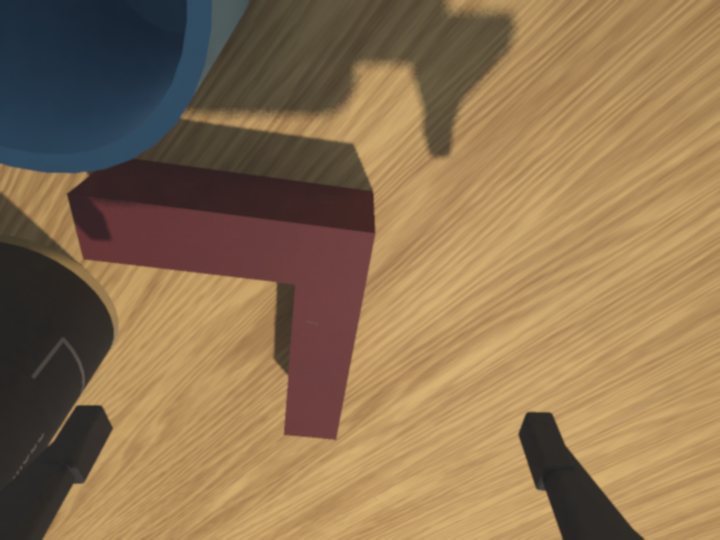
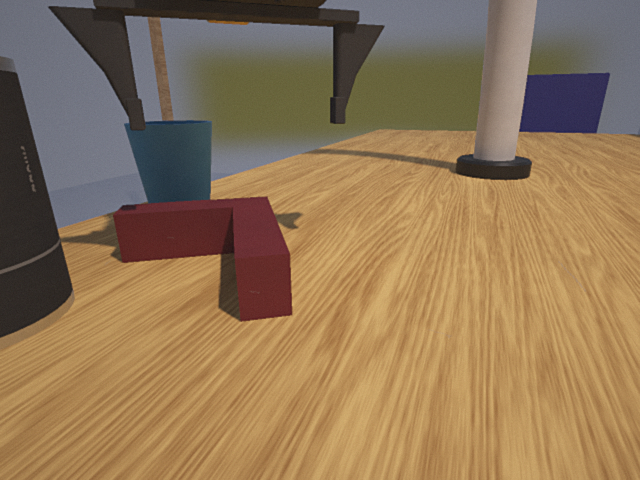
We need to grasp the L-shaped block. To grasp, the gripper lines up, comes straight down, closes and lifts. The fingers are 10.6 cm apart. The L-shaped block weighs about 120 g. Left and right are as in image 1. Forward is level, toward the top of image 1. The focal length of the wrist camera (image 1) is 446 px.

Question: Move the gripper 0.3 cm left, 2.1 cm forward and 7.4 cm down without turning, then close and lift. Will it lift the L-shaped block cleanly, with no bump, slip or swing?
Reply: No.
